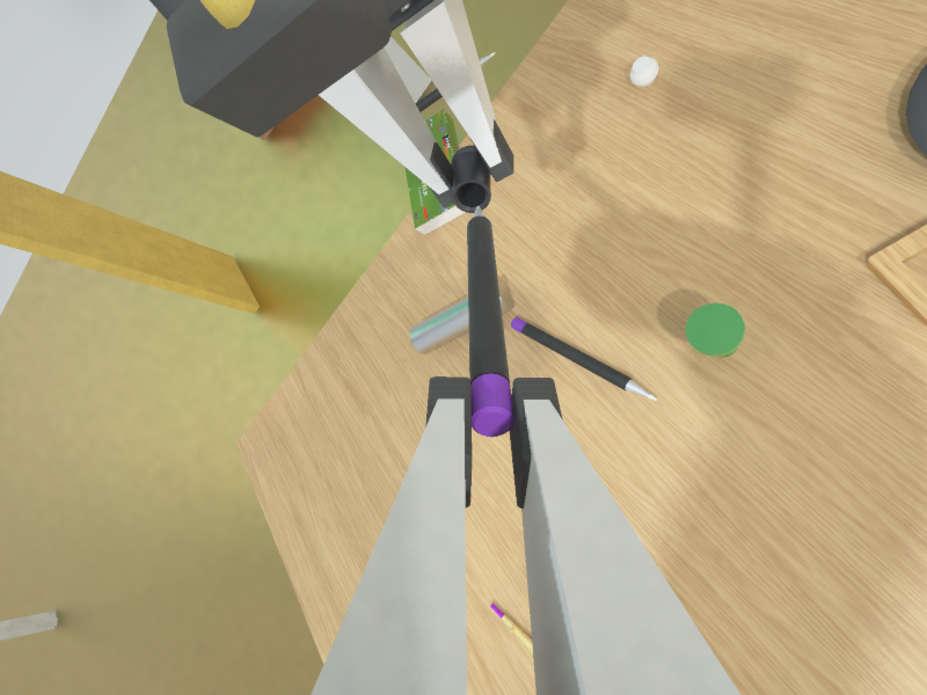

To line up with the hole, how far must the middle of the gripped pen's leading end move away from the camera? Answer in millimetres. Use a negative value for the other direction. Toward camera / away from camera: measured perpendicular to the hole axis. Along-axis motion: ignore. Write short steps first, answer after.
Leading end at (478,207), hole at (471,196)
Gap along the axis ≈ 7.9 mm
Pushed straight in, it lands at (478,197)
Its miss has a component of 0.3 px away from the camera
Scale that way ≈ 1.76 px/mm
Offset = 0.3 / 1.76 = 0.2 mm
=> -0.2

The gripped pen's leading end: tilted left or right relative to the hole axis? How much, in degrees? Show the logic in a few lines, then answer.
Leading end at (478,207)
50 mm back along its center line: (481,255)
If it were straight, that would be at (477,281)
The difference has a component of 3.0 px right
At about 2.47 px/mm, that's 3.0 / 2.47 = 1.2 mm
Its back end leans asin(1.2 / 50) = 1° that way, so its leading end points left
=> 1° left

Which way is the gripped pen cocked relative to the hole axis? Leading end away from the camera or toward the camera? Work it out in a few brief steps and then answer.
If it were straight, the gripped pen would be seen about 36° from end-on
It's seen about 22° from end-on
Its back end leans 36 - 22 = 14° toward the camera, so its leading end points away from the camera
=> Away

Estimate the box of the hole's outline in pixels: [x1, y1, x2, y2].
[457, 184, 485, 208]

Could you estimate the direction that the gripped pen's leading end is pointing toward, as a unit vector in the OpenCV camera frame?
[0.00, -0.61, 0.79]
